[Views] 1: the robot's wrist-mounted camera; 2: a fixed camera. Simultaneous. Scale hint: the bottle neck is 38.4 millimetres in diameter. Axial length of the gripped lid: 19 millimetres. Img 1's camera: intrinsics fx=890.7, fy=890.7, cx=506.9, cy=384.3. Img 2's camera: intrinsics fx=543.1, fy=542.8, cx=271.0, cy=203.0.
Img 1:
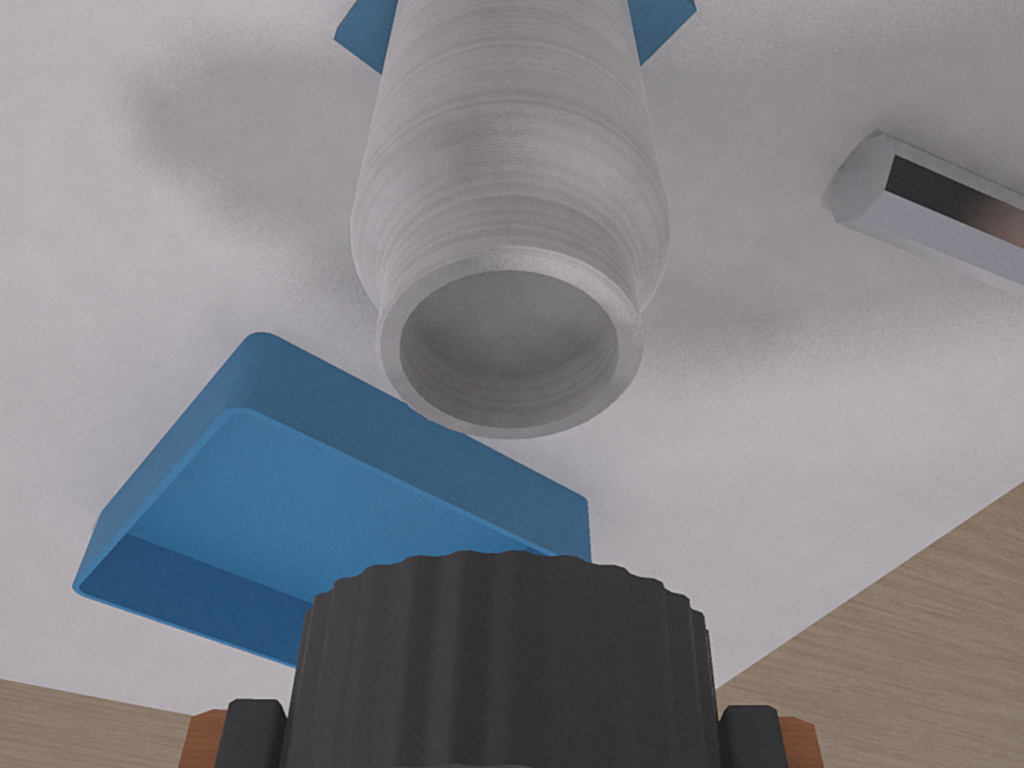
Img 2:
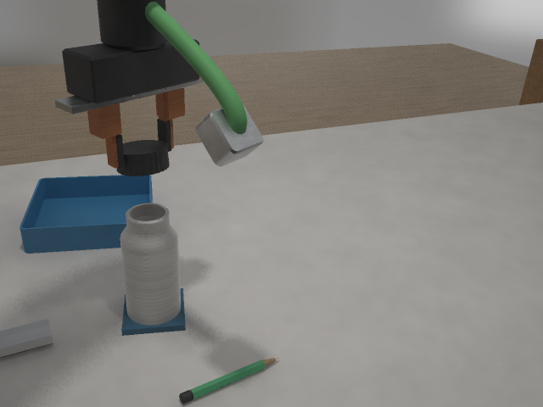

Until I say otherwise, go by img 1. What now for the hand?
Swing the gripped lid's tail end 7° nearer to the camera, pivoting on its leading end. Move the gripped lid 1.9 mm nearer to the camera. Then push it straight on.
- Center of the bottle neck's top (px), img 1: x=509, y=356
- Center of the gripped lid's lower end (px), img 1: x=505, y=639
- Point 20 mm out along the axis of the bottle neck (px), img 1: x=508, y=465
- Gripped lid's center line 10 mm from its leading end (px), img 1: x=503, y=732
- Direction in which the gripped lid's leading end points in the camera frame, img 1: [0.03, -0.80, 0.60]
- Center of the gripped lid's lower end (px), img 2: x=143, y=167
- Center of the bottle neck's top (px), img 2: x=147, y=212
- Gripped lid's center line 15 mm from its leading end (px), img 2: x=141, y=151
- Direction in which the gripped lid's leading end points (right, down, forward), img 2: [0.03, 0.92, 0.38]
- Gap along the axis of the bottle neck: 43.2 mm
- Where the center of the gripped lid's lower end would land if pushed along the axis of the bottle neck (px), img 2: x=146, y=211
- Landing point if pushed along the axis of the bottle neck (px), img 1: x=508, y=365
